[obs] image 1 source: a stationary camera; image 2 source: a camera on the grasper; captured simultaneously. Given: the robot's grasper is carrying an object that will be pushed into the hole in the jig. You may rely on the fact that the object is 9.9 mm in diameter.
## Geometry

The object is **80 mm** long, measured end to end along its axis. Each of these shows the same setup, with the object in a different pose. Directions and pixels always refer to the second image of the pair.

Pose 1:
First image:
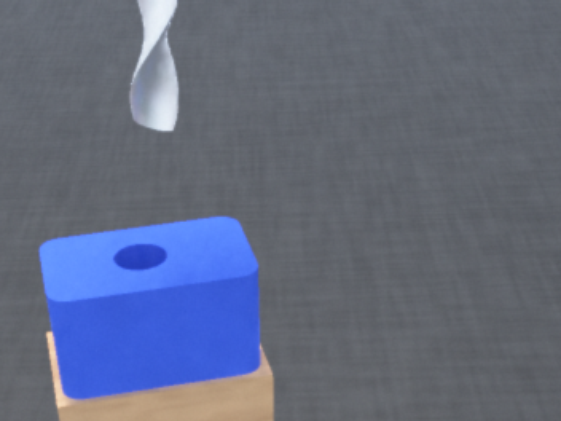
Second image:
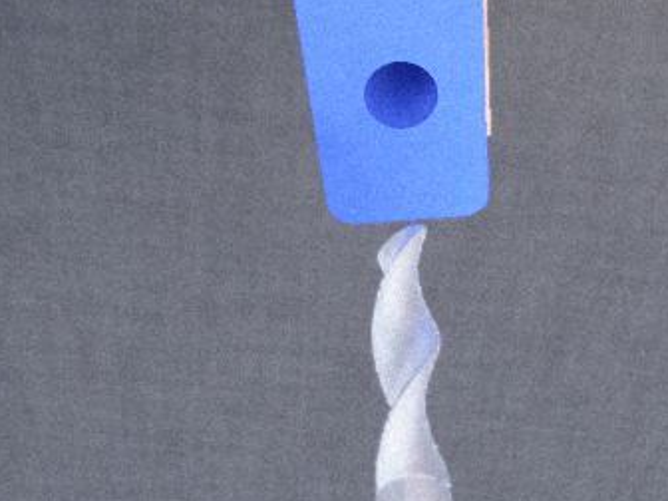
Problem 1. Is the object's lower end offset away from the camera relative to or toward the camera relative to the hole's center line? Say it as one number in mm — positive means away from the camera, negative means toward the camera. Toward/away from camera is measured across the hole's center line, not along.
5.4
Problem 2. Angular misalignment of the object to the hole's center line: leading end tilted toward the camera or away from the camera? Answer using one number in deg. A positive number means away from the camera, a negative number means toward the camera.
-6
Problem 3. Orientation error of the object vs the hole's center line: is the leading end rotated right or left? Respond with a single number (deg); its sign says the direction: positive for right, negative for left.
-1

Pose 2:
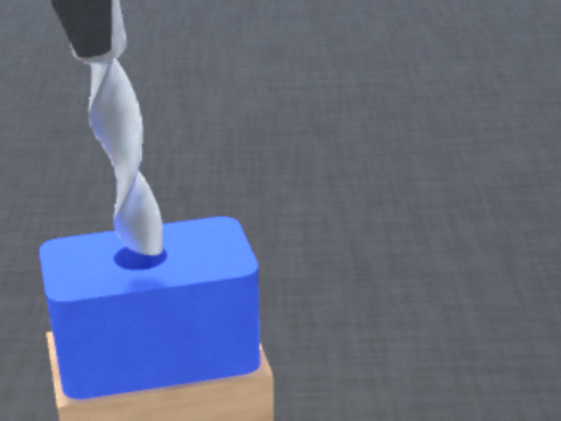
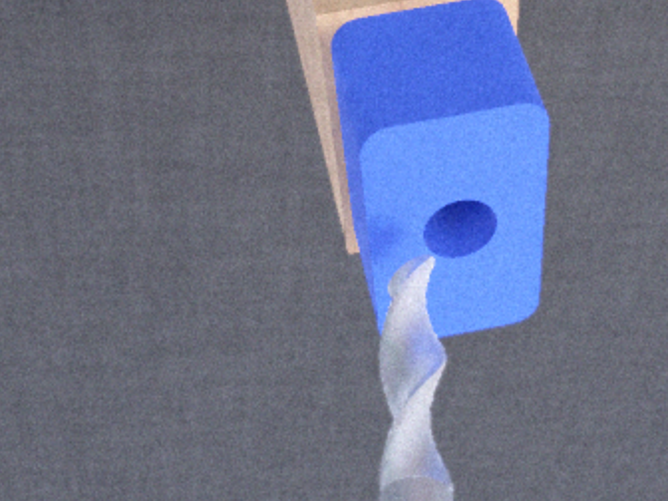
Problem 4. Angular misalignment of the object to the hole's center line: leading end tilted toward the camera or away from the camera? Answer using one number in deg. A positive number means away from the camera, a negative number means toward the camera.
8
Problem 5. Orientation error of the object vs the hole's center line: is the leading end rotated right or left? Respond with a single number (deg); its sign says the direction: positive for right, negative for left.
9

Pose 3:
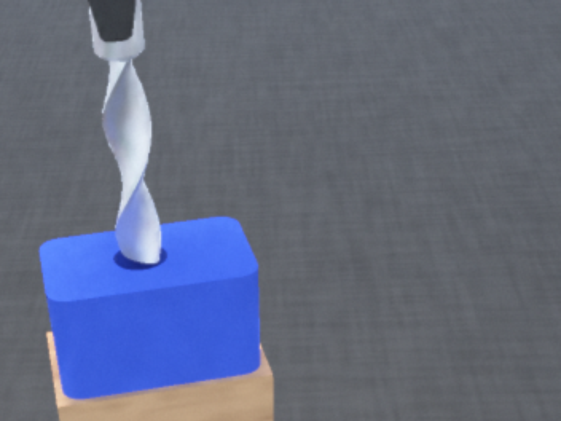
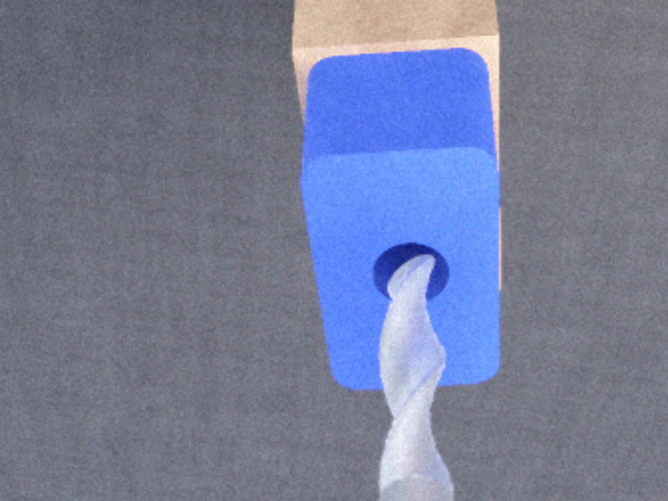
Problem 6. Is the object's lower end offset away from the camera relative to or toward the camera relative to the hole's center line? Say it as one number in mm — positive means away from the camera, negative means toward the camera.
0.0
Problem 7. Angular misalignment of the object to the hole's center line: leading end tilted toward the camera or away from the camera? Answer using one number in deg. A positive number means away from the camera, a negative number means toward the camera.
0
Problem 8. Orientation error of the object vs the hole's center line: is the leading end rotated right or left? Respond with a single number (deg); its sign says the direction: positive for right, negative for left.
0

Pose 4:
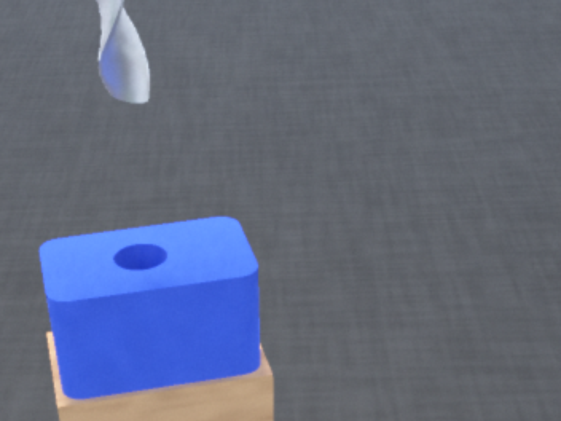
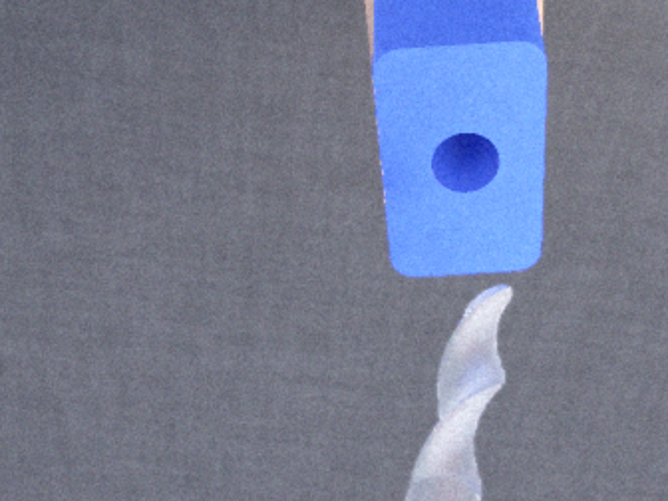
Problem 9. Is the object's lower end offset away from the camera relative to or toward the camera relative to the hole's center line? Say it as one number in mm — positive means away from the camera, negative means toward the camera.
1.3
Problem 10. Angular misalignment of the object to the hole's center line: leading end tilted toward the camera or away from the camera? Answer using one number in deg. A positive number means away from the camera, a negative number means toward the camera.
7
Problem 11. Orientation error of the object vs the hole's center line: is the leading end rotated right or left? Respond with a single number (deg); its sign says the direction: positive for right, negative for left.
10

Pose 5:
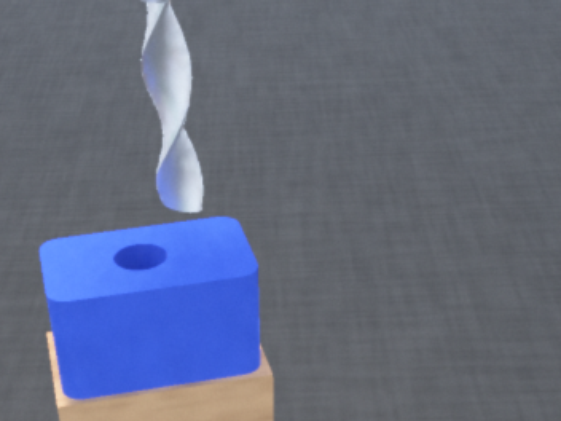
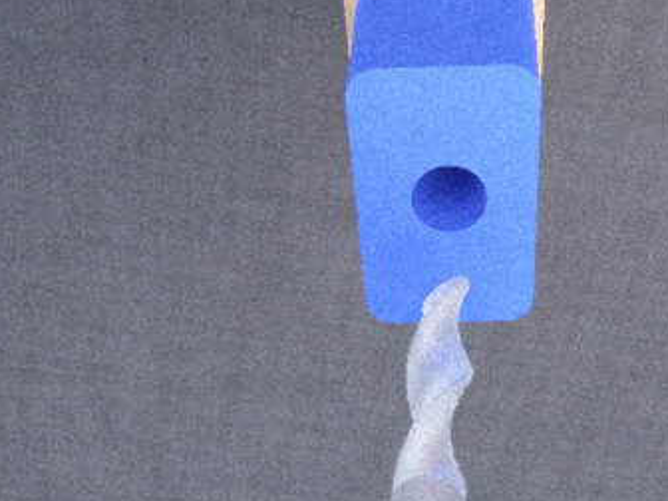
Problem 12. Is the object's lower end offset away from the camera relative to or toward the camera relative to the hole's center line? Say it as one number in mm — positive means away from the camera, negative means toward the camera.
10.0
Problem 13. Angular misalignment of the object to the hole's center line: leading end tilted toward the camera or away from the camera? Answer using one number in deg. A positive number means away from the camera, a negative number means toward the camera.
3
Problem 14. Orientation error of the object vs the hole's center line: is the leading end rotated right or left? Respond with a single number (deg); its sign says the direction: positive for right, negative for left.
3

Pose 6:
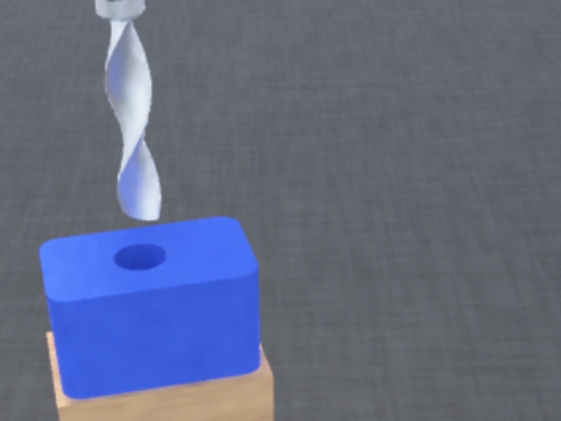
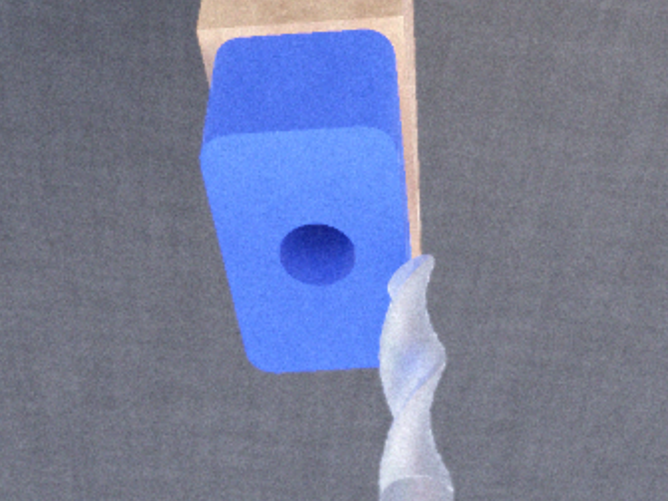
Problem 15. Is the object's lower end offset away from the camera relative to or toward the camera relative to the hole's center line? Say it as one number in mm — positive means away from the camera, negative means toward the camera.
0.9
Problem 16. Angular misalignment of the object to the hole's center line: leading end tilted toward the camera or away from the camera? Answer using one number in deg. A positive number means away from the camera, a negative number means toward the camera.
0
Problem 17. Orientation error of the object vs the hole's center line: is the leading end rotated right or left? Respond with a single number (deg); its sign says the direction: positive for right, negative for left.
0
